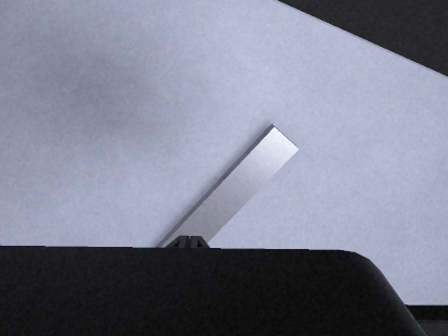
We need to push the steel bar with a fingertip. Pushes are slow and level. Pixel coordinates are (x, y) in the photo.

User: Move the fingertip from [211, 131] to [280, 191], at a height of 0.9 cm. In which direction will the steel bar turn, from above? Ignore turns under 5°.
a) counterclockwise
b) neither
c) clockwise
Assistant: c
